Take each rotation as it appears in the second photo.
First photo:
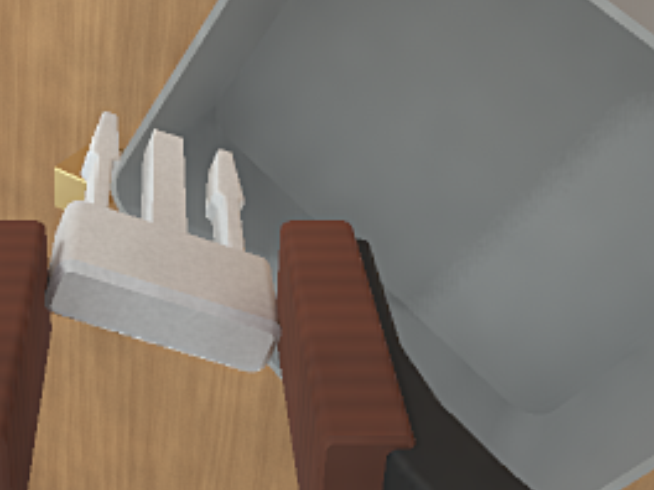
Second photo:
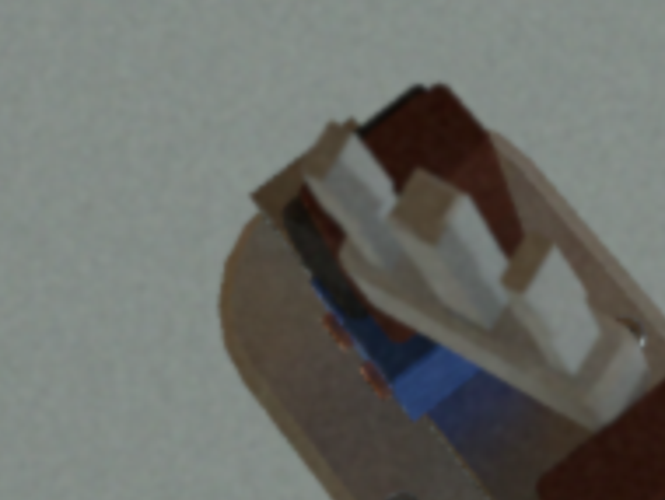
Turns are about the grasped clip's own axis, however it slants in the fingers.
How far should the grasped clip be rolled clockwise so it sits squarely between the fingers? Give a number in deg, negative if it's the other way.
20
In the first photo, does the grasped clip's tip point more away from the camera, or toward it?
Away
